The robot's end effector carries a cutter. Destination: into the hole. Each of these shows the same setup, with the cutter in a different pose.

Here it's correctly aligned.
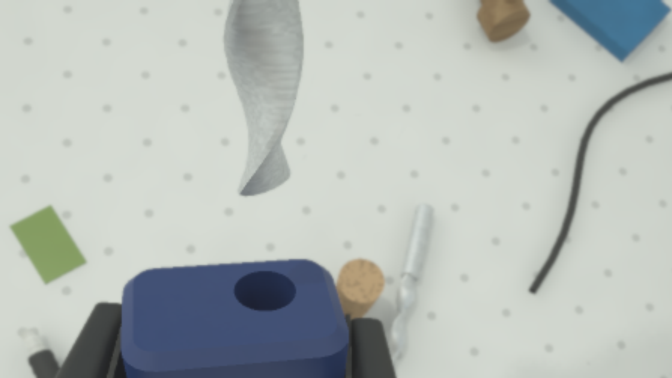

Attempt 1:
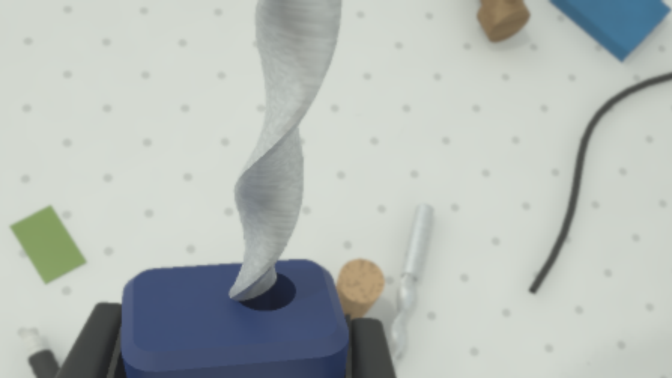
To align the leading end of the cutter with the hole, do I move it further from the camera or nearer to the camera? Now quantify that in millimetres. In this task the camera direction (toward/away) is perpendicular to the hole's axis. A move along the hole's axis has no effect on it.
0 mm
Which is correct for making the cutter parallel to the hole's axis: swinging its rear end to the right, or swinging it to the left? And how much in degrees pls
left, 8 degrees
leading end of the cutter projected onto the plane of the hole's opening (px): [253, 289]

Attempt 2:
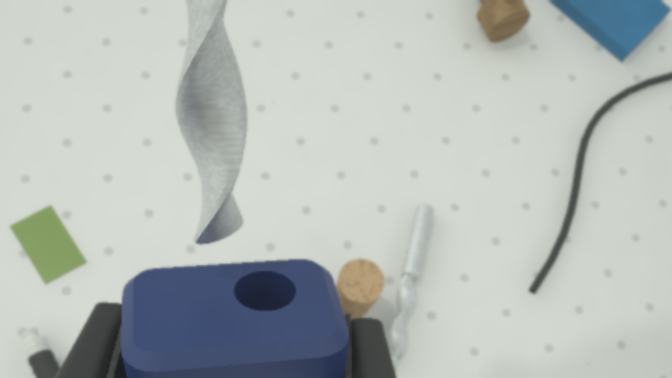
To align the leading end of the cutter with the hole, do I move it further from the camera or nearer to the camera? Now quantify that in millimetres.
nearer, 4 mm
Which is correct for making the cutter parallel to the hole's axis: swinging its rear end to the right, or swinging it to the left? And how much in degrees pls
0 degrees
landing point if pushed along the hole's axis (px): [221, 273]

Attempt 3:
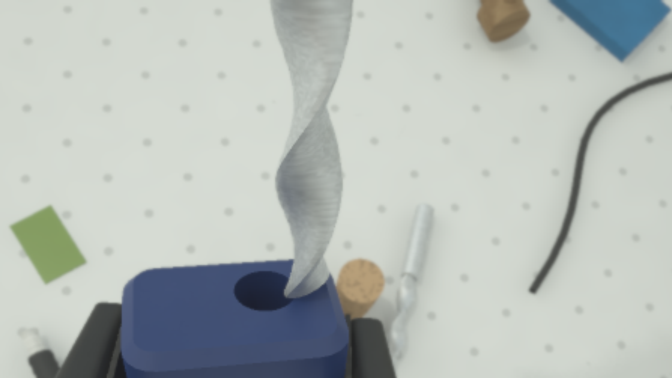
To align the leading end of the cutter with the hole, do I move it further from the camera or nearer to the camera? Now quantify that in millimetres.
nearer, 1 mm
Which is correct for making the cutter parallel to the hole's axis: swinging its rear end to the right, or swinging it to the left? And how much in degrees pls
right, 2 degrees
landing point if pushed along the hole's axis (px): [306, 287]
